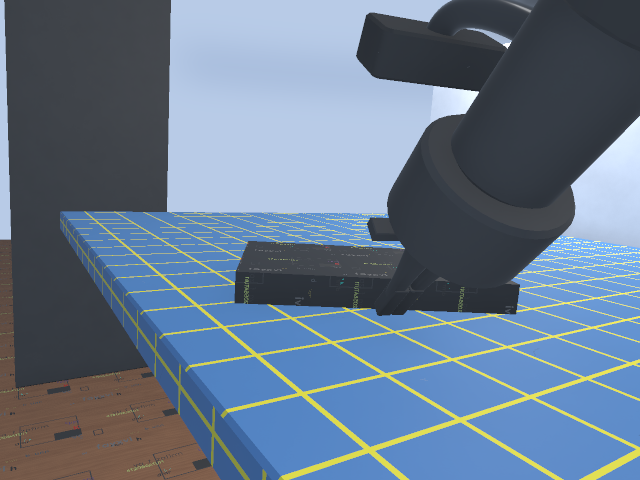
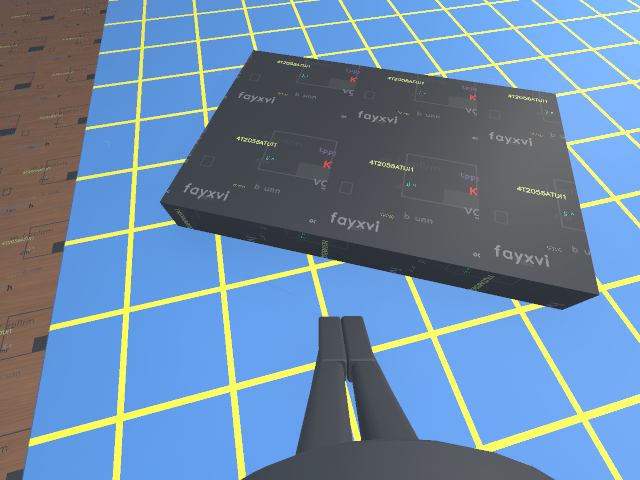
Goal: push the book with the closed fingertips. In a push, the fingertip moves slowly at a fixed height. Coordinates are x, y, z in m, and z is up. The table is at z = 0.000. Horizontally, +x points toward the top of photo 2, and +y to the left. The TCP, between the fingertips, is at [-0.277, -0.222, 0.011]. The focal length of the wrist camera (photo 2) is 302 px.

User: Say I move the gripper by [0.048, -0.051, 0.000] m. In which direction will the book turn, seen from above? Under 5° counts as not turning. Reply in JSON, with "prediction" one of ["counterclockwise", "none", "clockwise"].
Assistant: {"prediction": "counterclockwise"}
